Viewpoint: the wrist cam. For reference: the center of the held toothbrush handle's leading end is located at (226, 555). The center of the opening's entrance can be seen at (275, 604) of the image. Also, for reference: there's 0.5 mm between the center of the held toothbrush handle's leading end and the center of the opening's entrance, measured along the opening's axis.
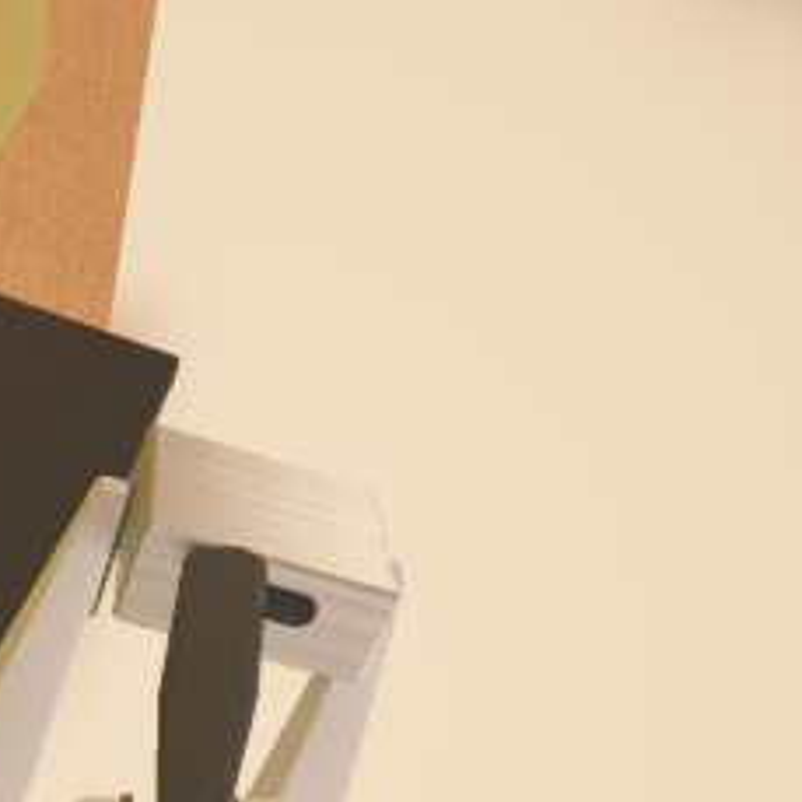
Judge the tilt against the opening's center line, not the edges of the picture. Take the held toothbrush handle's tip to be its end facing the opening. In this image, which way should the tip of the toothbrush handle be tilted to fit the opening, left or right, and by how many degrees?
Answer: Left, 5 degrees
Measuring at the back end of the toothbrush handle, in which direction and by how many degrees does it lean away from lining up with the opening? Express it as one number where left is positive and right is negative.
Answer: +5°
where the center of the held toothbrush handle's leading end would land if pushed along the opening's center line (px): (226, 554)
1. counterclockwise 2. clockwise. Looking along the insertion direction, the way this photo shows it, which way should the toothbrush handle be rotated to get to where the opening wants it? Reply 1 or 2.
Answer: 2
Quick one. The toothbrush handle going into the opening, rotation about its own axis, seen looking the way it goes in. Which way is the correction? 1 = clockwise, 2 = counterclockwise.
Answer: 1
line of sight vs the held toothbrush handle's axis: 29 degrees
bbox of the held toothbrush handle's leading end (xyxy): [201, 545, 251, 566]
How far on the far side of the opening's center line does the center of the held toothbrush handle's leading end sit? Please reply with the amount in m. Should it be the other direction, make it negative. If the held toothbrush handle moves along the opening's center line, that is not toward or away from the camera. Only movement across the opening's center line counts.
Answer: -0.0112
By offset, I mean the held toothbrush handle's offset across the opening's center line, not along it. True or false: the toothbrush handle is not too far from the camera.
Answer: True
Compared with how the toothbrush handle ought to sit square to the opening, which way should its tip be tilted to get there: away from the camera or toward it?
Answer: Toward it
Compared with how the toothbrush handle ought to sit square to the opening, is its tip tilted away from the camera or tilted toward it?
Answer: Away from the camera
